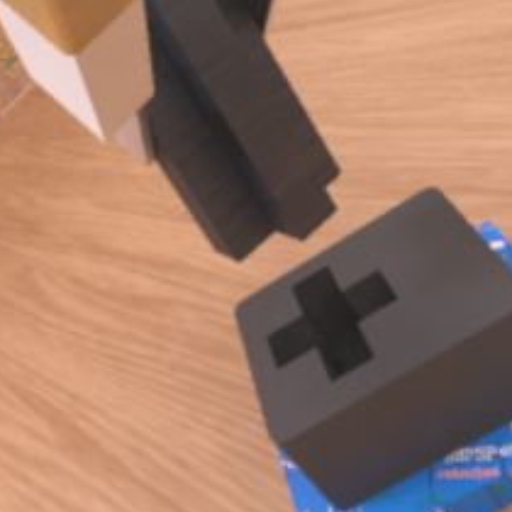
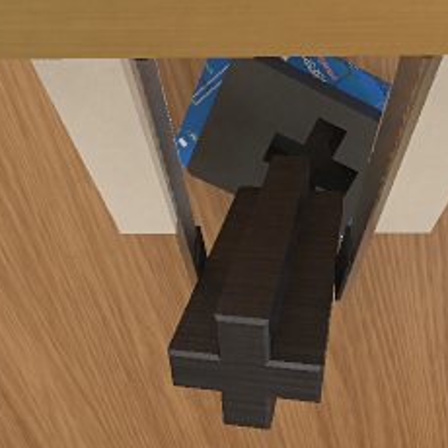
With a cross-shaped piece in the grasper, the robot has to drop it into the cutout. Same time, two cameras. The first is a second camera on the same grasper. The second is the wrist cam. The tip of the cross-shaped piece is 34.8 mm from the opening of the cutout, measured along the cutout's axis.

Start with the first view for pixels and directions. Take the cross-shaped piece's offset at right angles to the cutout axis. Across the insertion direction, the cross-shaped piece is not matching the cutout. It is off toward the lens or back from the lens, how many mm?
Back from the lens, 5.9 mm.
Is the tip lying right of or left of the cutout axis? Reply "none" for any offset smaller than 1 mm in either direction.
Right
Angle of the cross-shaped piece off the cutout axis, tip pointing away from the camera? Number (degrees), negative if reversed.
-9
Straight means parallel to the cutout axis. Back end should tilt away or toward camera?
toward
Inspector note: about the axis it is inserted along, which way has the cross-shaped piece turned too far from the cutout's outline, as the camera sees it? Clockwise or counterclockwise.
counterclockwise
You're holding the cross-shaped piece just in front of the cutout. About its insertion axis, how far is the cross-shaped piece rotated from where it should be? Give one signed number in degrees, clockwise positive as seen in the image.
-26°
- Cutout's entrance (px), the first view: (329, 318)
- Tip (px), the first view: (280, 214)
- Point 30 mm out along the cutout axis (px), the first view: (277, 251)
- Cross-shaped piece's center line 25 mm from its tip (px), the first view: (235, 142)
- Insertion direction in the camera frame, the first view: [0.56, 0.74, 0.38]
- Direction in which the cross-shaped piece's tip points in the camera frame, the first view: [0.52, 0.82, 0.23]
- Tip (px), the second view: (291, 203)
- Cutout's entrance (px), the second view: (310, 166)
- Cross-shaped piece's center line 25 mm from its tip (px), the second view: (282, 237)
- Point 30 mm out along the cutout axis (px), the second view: (312, 190)
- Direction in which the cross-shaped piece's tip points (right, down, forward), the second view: [0.18, -0.60, 0.78]
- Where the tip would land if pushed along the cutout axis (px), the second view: (291, 174)
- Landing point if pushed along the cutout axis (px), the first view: (338, 293)
